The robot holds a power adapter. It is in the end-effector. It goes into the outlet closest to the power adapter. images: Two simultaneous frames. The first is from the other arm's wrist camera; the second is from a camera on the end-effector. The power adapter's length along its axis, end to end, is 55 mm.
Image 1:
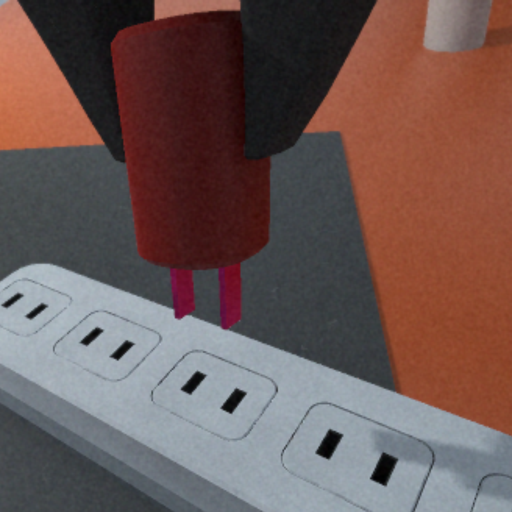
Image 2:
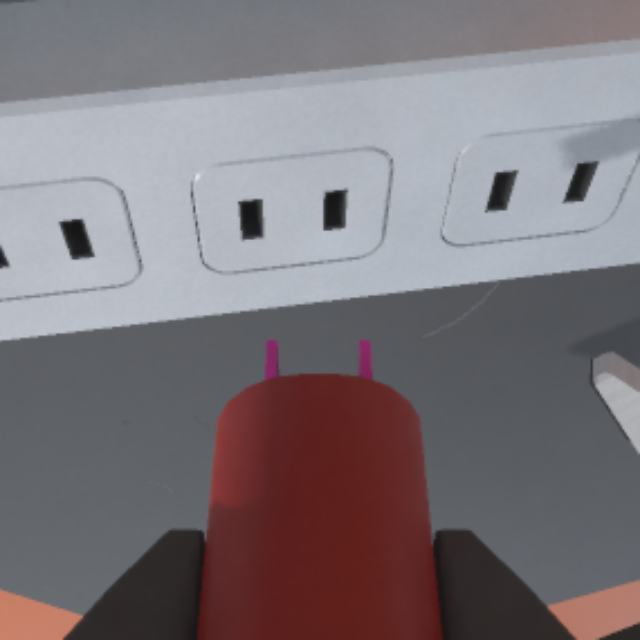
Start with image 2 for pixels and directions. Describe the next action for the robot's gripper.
Swing the power adapter's back end 7.4° to the right and 14.8° further from the camera, pivoting on its tip. Then guide it straight in.

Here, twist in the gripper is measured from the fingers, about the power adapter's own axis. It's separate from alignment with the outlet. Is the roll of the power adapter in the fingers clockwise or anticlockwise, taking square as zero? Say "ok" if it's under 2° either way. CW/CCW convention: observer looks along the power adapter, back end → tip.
ok

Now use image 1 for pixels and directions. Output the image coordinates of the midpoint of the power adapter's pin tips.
(207, 319)

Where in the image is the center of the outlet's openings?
(213, 391)

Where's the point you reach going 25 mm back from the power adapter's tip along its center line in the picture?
(200, 207)

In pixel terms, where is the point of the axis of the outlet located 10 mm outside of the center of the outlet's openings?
(211, 365)

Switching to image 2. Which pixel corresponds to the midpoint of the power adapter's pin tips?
(318, 355)

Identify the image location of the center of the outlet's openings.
(293, 215)

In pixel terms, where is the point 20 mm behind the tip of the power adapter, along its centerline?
(318, 463)

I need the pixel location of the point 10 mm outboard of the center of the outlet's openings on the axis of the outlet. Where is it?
(303, 267)

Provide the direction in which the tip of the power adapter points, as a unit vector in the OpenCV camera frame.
[0.00, -0.79, 0.61]

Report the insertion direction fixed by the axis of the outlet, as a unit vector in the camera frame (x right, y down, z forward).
[-0.16, -0.90, 0.40]

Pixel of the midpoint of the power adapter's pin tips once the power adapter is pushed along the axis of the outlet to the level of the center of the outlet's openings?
(291, 216)

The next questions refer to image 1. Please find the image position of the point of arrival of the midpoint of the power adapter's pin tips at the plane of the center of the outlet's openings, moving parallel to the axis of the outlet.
(211, 391)
